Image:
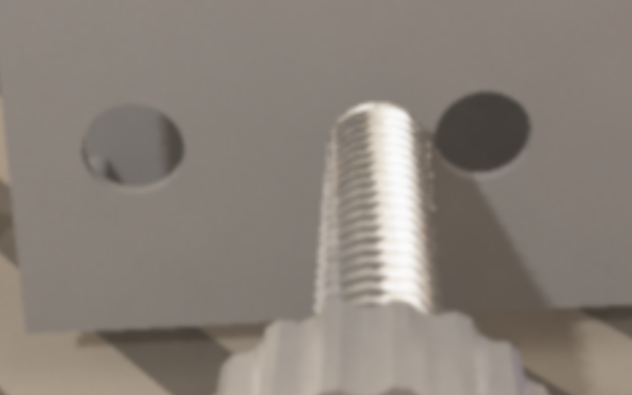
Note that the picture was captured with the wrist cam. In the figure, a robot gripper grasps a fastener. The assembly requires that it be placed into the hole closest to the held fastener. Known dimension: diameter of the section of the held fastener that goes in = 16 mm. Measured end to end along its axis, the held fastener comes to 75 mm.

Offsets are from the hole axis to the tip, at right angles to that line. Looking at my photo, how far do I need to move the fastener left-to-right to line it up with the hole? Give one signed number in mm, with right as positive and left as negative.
+16.9 mm
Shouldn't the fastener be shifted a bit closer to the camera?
No
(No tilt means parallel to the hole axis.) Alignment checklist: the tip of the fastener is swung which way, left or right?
right
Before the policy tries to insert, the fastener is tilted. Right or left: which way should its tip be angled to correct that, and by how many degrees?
Left, 3 degrees
